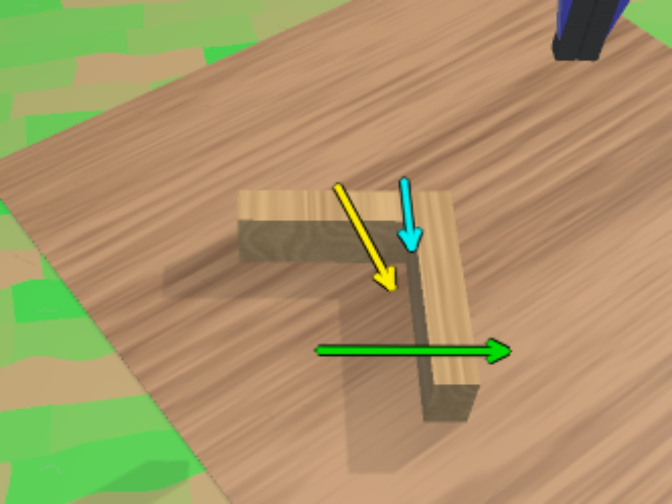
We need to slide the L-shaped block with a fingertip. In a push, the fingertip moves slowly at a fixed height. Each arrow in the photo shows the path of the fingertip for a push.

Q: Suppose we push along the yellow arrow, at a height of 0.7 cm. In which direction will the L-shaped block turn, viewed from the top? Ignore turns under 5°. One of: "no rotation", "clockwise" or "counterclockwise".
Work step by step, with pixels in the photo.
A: The push goes from (337, 187) to (391, 287).
In the photo, it goes mostly down.
The center of mass is at (386, 268). Projected to the push's height, it's at (385, 278).
The push's line passes through the center of mass.
Pushing down, through the center of mass, slides it with almost no turn.
Answer: no rotation
